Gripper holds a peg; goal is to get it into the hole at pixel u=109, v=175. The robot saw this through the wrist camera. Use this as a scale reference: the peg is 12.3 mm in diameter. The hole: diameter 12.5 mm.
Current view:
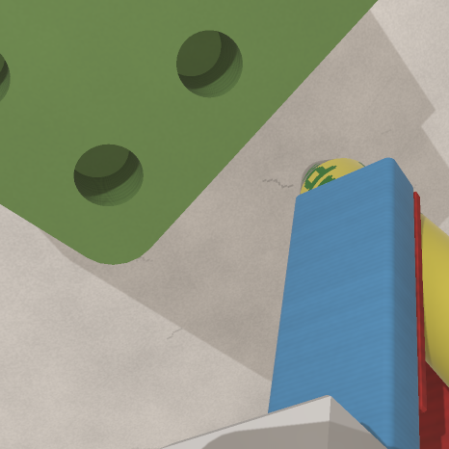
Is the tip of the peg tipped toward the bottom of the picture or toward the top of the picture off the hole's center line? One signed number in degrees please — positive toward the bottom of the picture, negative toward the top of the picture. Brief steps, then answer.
Tip at (320, 179)
30 mm back along its center line: (407, 265)
If it were straight, that would be at (409, 269)
The difference has a component of 4.4 px toward the top of the picture
At about 6.82 px/mm, that's 4.4 / 6.82 = 0.6 mm
Its rear end leans asin(0.6 / 30) = 1° that way, so its tip points toward the bottom of the picture
So: +1
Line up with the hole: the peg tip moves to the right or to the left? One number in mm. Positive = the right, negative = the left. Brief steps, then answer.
Tip at (320, 179), hole at (109, 175)
Gap along the axis ≈ 40.6 mm
Pushed straight in, it lands at (243, 102)
Its miss has a component of 143.8 px to the right
Scale that way ≈ 5.27 px/mm
Offset = 143.8 / 5.27 = 27.3 mm
So: -27.3
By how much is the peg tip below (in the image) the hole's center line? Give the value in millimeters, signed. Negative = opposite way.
-10.1
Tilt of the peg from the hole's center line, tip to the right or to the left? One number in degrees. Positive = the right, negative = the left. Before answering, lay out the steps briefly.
Tip at (320, 179)
30 mm back along its center line: (407, 265)
If it were straight, that would be at (409, 269)
The difference has a component of 2.1 px to the left
At about 7.29 px/mm, that's 2.1 / 7.29 = 0.3 mm
Its rear end leans asin(0.3 / 30) = 1° that way, so its tip points to the right
So: +1
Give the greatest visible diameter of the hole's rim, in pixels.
70
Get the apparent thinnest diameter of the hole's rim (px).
62
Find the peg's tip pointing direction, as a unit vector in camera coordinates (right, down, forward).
[-0.44, -0.47, 0.77]
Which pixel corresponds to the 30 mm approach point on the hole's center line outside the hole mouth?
(140, 245)
